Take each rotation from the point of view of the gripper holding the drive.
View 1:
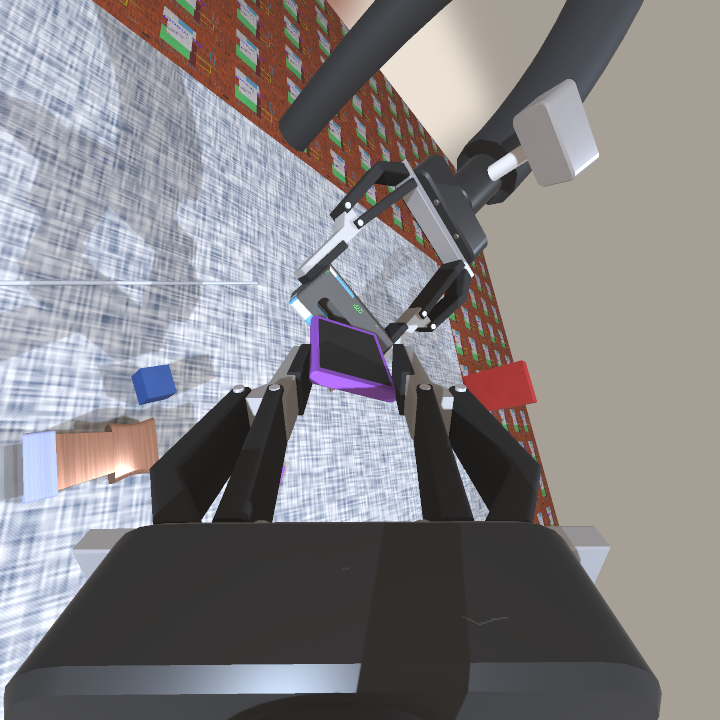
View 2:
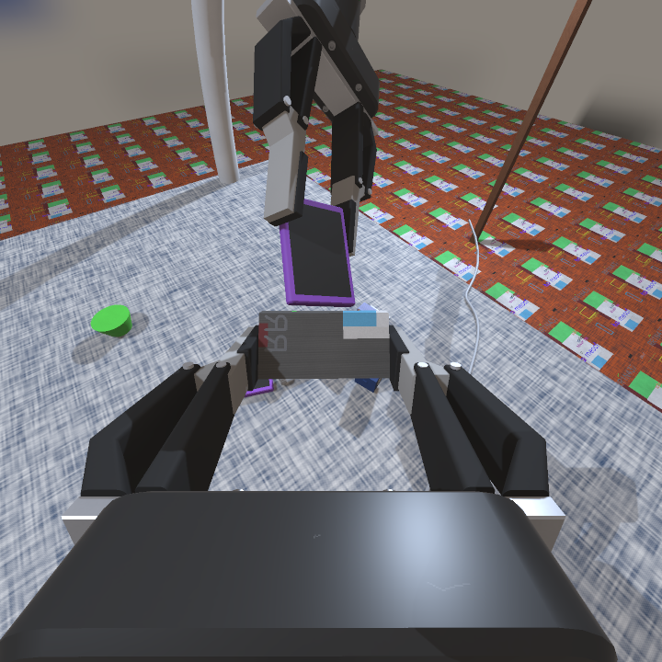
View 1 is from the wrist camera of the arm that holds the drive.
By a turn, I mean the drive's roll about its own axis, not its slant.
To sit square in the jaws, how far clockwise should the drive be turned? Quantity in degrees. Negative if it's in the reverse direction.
-22
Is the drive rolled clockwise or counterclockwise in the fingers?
clockwise
